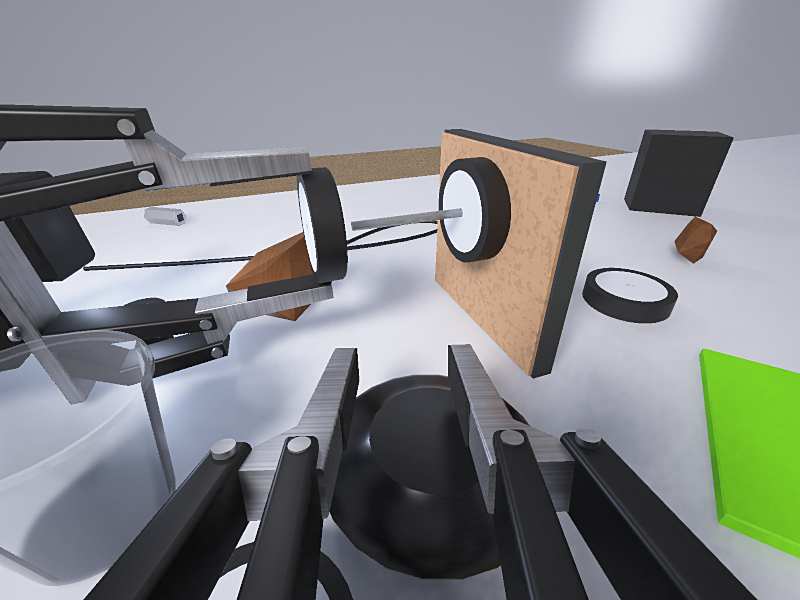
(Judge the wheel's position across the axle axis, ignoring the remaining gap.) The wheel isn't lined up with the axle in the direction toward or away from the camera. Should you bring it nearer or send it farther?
Nearer
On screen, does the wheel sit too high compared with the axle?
Yes
